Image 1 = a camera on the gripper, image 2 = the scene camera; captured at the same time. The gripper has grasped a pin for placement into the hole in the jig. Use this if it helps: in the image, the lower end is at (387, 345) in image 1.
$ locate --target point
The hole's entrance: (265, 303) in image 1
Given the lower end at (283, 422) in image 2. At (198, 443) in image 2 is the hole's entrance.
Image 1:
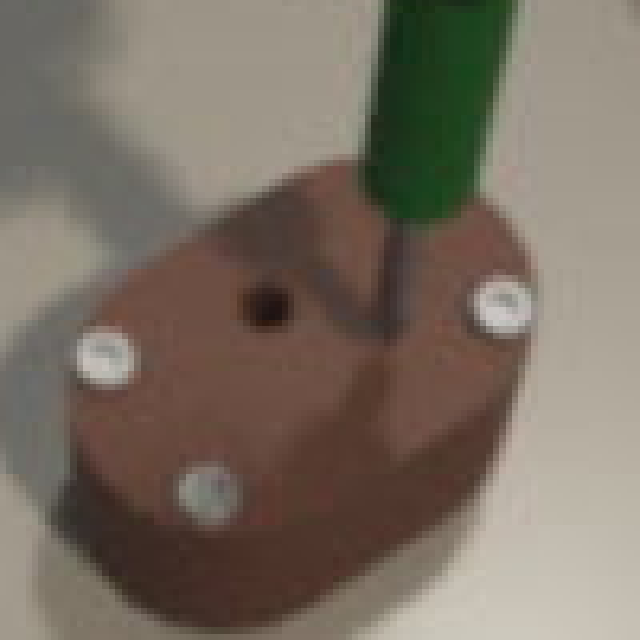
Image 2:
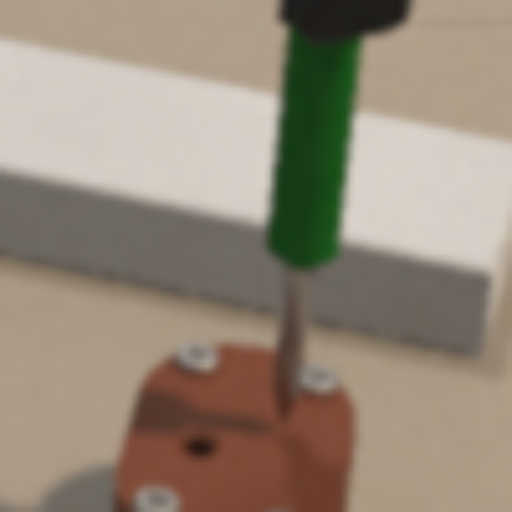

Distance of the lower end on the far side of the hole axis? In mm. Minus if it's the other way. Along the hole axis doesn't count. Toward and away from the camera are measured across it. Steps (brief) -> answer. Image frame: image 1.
Image 1: lower end at (387, 345), hole at (265, 303)
Image 2: lower end at (283, 422), hole at (198, 443)
Let g be the gap along the axis, d the offset away from image 1's camera, and s the offset to the right in image 1
s ≈ 9.6 mm
In image 1 it looks -2.3 mm out along the axis: 0.49 g + 0.87 d - 0.04 s = -2.3
In image 2 it looks 3.4 mm out along the axis: 0.79 g + 0.46 d + 0.4 s = 3.4
Solving: g = 1.1 mm, d = -2.8 mm
So: -2.8
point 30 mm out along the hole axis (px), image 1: (286, 80)
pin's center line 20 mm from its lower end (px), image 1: (412, 206)
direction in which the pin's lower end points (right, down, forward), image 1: [0.00, 0.32, 0.95]
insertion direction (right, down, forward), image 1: [0.00, 0.32, 0.95]
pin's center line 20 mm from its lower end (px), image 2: (298, 276)
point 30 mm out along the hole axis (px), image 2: (219, 222)
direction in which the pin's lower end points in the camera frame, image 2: [0.00, 0.88, 0.47]
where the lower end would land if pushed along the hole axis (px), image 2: (282, 430)
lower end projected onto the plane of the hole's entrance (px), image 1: (386, 352)
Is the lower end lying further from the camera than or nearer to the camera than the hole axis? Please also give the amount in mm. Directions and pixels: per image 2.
4.3 mm further
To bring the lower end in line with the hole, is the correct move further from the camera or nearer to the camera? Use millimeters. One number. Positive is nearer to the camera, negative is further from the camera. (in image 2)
4.3
